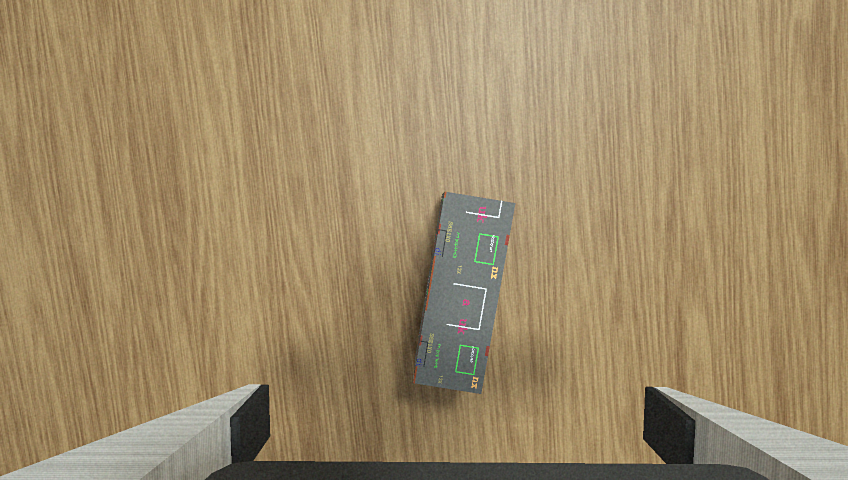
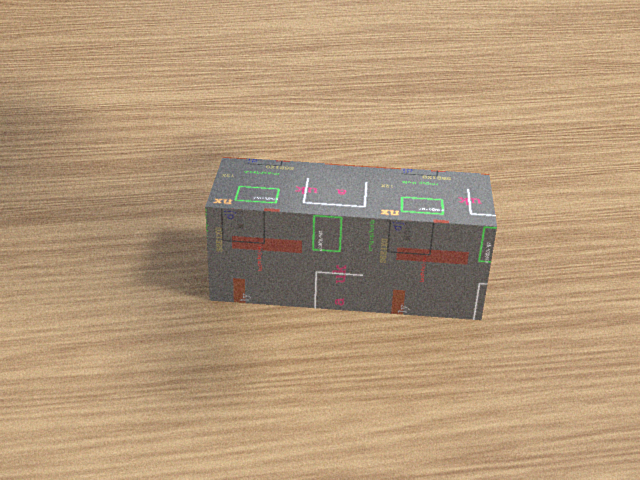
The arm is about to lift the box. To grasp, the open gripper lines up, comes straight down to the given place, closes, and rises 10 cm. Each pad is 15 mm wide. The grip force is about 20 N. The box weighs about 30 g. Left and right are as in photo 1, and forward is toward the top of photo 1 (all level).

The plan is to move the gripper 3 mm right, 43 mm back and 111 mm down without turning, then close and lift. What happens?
A finger catches its edge, and pushes it aside.
